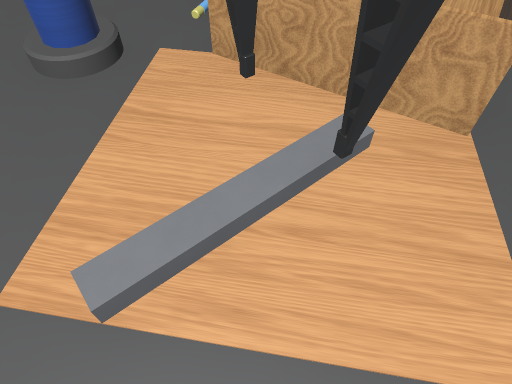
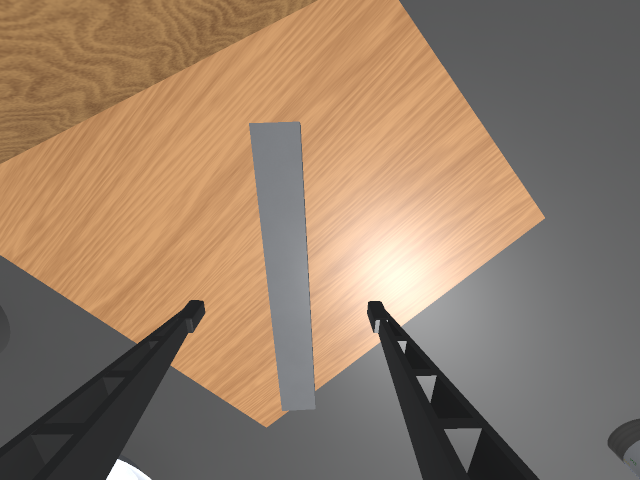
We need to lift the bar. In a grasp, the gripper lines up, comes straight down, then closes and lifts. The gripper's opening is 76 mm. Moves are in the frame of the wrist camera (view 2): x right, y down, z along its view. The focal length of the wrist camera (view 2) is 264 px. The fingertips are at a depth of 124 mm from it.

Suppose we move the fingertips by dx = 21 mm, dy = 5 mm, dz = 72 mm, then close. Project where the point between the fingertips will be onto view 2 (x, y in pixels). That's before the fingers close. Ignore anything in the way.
[327, 289]

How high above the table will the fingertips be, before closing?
7 mm

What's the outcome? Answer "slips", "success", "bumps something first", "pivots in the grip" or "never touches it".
bumps something first

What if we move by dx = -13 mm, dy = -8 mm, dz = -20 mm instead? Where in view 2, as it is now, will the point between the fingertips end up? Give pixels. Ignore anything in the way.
[248, 299]

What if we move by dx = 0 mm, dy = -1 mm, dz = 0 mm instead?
[287, 305]
